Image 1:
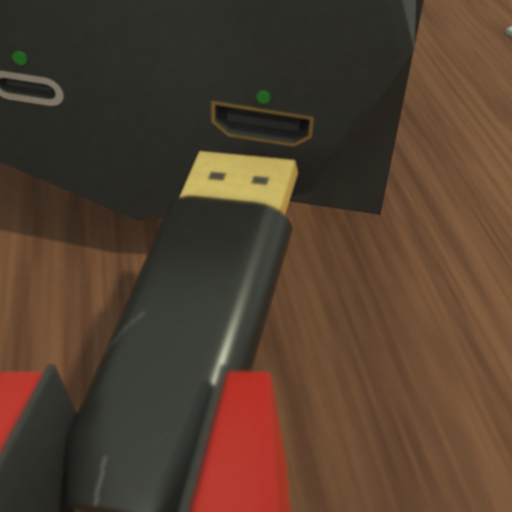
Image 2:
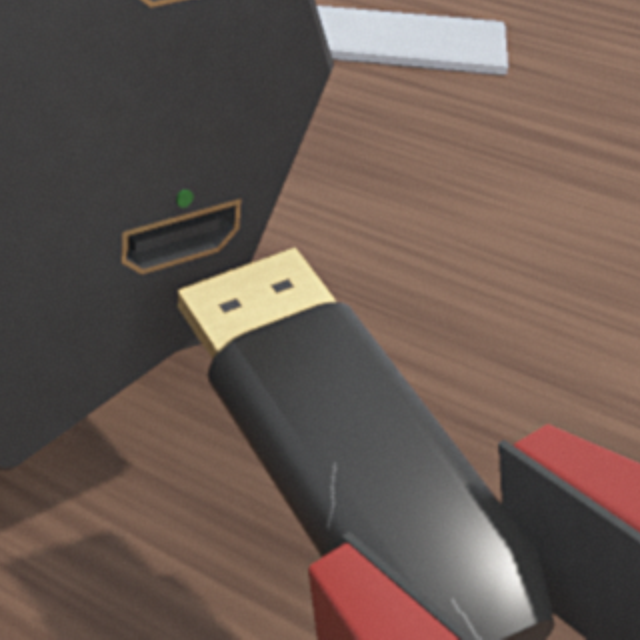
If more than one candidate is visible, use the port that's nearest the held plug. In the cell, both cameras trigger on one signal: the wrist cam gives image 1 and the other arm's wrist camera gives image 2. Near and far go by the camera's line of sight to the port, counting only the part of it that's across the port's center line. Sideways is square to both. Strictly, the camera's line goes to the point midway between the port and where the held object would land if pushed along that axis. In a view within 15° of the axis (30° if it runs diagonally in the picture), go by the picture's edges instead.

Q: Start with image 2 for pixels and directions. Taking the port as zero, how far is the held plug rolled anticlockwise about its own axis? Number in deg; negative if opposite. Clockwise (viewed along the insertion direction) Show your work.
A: Across its tip, its midline runs from (177, 303) to (292, 260)
Matched to the port, that would run from (178, 295) to (291, 267)
So it's rolled about 10° anticlockwise
So: +10

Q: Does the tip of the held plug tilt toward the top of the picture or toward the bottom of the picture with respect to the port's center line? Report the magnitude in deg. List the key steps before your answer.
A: Tip at (235, 281)
30 mm back along its center line: (392, 503)
If it were straight, that would be at (426, 438)
The difference has a component of 73.1 px toward the bottom of the picture
At about 10.78 px/mm, that's 73.1 / 10.78 = 6.8 mm
Its tail end leans asin(6.8 / 30) = 13° that way, so its tip points toward the top of the picture
So: 13° up

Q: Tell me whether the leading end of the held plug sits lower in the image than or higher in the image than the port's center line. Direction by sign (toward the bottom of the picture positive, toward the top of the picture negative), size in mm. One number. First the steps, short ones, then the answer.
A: Tip at (235, 281), port at (181, 239)
Gap along the axis ≈ 10.0 mm
Pushed straight in, it lands at (183, 238)
Its miss has a component of 1.6 px toward the top of the picture
Scale that way ≈ 8.85 px/mm
Offset = 1.6 / 8.85 = 0.2 mm
So: -0.2
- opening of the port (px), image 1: (262, 125)
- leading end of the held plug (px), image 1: (250, 164)
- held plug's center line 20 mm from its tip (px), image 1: (206, 287)
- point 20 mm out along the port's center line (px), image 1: (232, 209)
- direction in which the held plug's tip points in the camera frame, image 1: [0.14, -0.77, 0.62]
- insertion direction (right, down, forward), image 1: [0.03, -0.61, 0.80]
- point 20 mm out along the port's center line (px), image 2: (289, 328)
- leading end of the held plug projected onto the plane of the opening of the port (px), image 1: (264, 126)

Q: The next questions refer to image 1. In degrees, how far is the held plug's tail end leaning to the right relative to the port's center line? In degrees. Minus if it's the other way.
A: -1
